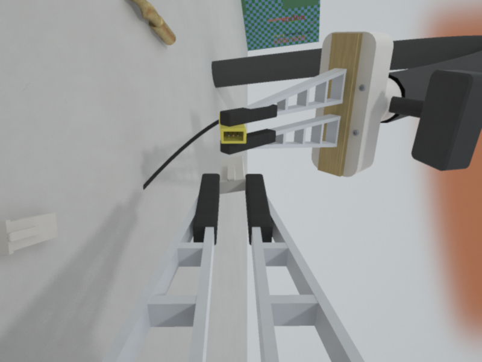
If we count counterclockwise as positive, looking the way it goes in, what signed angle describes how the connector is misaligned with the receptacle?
10°
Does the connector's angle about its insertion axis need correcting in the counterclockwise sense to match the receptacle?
No.
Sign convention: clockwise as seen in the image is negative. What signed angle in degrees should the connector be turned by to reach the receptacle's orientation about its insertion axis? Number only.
-10
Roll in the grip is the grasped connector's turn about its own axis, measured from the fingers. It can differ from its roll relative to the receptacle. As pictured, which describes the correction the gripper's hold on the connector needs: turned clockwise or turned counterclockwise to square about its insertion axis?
It needs to be turned clockwise.
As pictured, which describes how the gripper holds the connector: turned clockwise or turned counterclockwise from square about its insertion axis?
It's held turned counterclockwise from square.
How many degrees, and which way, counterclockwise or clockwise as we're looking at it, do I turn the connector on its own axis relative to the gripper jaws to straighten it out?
10 degrees clockwise
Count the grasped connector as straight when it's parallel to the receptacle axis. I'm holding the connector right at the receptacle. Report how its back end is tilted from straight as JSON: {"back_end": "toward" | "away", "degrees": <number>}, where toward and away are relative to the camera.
{"back_end": "away", "degrees": 3}
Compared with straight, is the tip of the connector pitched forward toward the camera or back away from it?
The tip is pitched forward toward the camera.
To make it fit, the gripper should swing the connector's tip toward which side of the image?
Left
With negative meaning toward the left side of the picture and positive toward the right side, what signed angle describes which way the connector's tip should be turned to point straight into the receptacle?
-4°
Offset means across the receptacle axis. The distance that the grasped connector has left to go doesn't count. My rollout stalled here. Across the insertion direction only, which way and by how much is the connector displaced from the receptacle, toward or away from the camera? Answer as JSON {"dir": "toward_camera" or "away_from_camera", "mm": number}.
{"dir": "away_from_camera", "mm": 8}
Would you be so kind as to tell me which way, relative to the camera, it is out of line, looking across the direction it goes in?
Away from the camera
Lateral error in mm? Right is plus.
-3 mm
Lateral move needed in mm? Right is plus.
3 mm
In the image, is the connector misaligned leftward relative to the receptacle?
Yes
